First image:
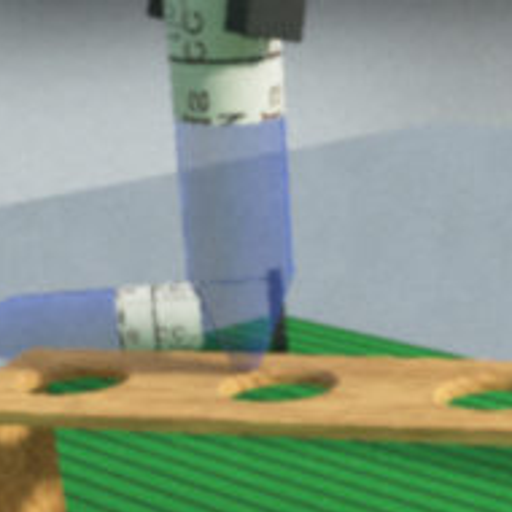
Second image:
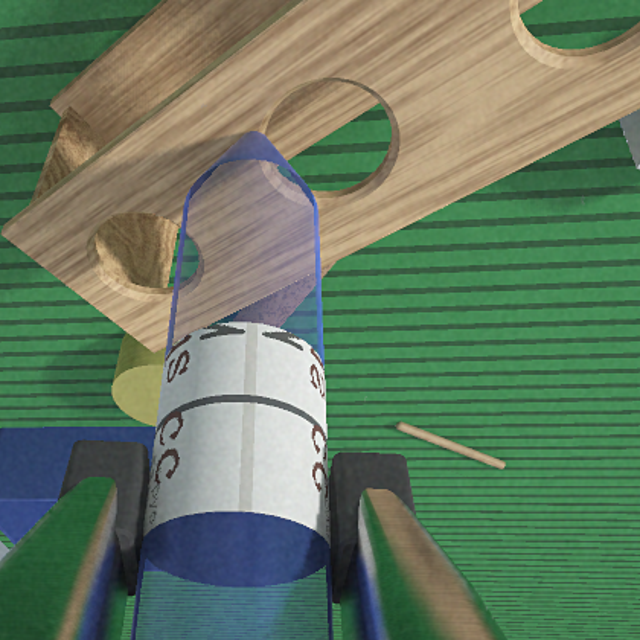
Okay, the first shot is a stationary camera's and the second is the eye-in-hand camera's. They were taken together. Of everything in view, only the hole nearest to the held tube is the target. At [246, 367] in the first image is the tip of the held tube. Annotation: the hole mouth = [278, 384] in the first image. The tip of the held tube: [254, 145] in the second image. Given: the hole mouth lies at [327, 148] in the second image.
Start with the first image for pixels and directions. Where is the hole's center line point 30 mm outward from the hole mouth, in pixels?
[268, 263]

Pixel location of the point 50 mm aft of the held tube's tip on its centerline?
[232, 166]

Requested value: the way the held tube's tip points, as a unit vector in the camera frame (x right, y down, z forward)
[0.02, 0.89, 0.45]

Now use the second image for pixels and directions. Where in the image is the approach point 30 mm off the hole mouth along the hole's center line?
[326, 245]

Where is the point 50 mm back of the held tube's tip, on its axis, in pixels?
[246, 322]

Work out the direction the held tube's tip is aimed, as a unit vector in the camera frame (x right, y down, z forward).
[0.02, -0.85, 0.52]

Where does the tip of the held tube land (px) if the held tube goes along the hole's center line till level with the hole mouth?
[254, 142]

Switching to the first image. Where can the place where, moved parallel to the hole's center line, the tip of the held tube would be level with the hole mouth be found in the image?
[247, 371]

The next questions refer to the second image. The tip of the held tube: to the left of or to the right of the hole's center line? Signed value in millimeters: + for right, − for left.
-15.6
